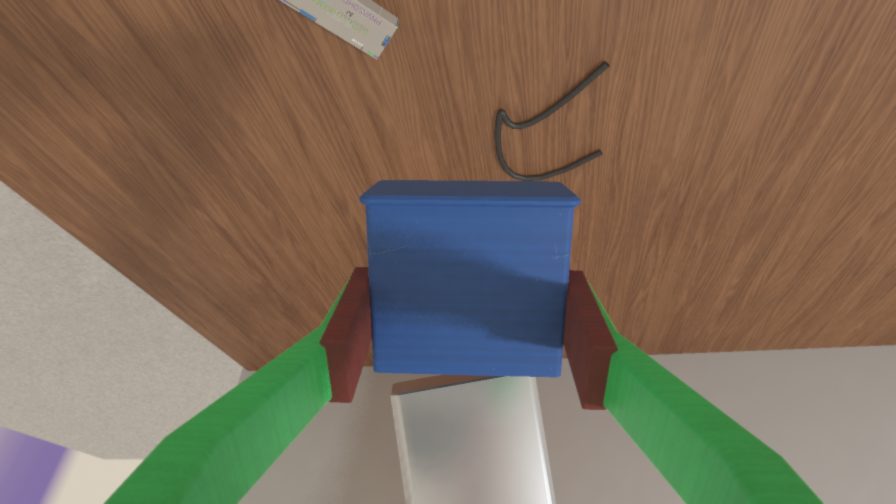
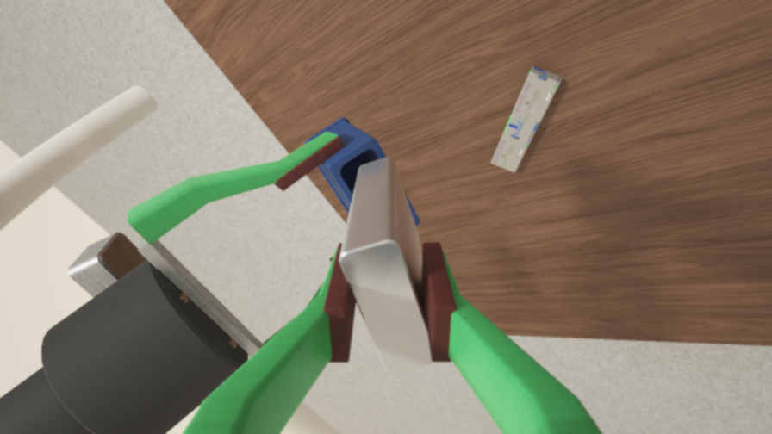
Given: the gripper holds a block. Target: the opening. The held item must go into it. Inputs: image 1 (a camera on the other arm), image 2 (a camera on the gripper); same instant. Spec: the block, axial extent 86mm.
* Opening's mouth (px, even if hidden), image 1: (466, 352)
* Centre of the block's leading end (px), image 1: (460, 376)
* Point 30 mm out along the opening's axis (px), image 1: (465, 432)
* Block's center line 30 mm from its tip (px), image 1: (474, 468)
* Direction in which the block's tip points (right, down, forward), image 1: [-0.15, -0.99, 0.05]
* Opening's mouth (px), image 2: (378, 197)
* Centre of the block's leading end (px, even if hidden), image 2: (389, 204)
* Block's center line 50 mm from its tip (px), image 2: (390, 254)
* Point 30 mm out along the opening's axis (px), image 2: (401, 219)
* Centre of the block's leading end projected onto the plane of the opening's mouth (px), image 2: (382, 198)
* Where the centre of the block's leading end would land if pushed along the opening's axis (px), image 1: (461, 349)
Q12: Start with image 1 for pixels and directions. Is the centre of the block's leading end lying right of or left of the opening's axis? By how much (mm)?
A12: Left, 1.8 mm
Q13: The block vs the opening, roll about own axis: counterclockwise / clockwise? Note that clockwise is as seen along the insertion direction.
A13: Clockwise
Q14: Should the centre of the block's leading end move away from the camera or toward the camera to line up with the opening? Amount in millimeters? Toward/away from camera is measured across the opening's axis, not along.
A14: Toward, 1.7 mm
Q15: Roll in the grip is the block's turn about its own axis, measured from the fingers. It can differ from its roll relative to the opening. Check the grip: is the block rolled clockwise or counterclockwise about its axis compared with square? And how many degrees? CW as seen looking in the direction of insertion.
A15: Counterclockwise, 17°
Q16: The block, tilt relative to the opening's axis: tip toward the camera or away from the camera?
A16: Away
